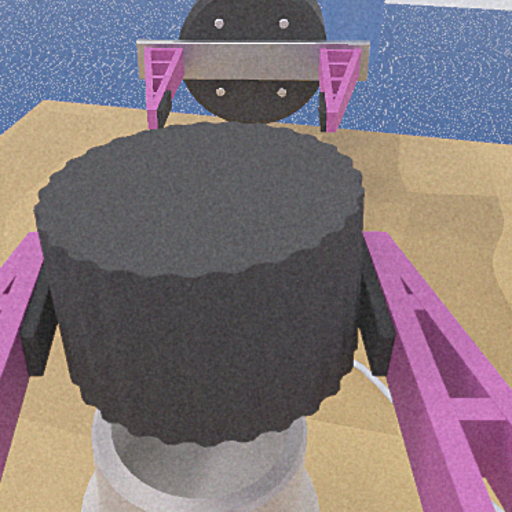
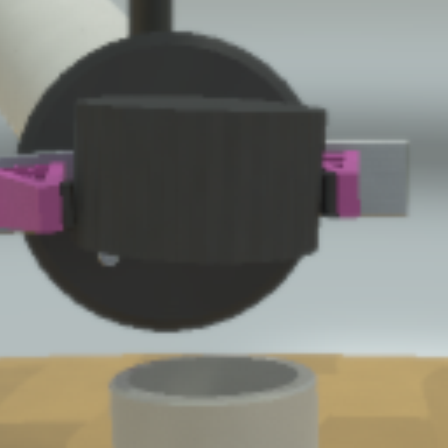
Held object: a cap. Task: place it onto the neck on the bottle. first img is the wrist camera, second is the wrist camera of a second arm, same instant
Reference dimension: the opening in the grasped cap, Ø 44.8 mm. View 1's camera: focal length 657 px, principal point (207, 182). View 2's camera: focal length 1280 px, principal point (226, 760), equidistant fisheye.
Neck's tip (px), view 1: (199, 418)
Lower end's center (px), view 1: (211, 330)
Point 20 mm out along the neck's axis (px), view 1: (198, 344)
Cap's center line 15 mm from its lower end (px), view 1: (204, 258)
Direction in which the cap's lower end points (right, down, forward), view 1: [0.07, 0.89, 0.46]
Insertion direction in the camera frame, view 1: [0.00, 0.87, 0.49]
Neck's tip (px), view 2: (213, 375)
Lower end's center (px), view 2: (195, 242)
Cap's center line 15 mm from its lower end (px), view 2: (198, 170)
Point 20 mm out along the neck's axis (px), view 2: (209, 281)
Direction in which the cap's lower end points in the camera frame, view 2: [-0.05, 0.84, 0.54]
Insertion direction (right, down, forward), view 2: [0.03, 0.86, 0.51]
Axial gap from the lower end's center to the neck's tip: 28 mm
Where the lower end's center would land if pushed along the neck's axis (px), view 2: (200, 370)
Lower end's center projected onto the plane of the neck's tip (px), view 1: (210, 437)

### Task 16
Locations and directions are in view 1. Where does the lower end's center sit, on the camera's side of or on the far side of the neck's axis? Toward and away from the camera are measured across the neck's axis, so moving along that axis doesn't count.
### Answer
Camera's side

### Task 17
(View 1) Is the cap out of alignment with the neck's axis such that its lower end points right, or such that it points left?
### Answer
Right

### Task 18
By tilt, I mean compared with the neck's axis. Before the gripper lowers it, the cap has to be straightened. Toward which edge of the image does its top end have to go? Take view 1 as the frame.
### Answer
Right

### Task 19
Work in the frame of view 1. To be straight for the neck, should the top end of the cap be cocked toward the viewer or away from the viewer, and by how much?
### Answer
Toward the viewer, 2.3°

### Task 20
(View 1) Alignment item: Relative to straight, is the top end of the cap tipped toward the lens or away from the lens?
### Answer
The top end is tipped 2.3° away from the lens.

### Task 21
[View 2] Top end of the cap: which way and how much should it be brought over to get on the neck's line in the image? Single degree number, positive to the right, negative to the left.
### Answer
-4.3°
